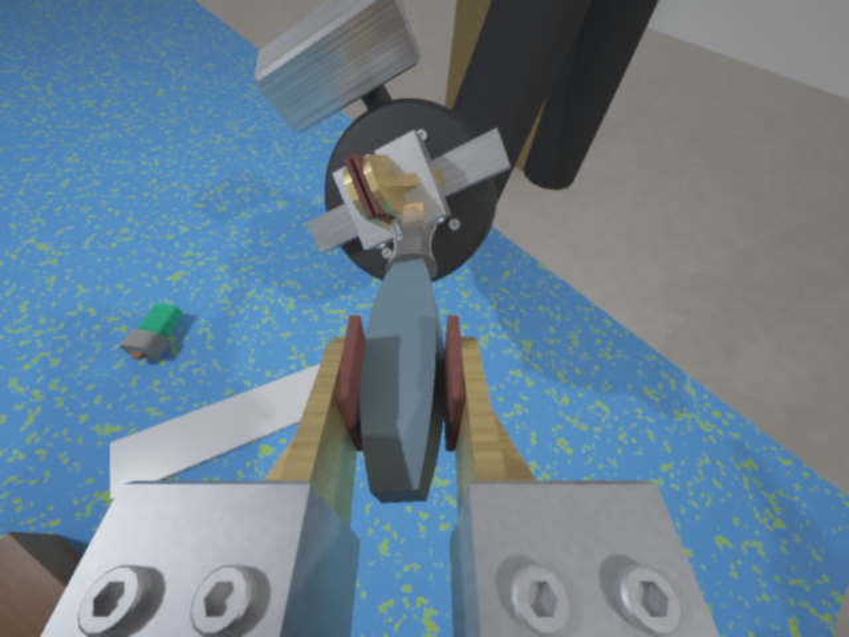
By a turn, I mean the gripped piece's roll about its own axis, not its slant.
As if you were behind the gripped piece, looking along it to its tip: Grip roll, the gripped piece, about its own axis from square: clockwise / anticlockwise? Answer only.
anticlockwise

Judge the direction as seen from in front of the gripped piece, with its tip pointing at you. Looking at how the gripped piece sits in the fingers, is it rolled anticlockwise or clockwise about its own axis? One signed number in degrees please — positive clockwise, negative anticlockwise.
12.0
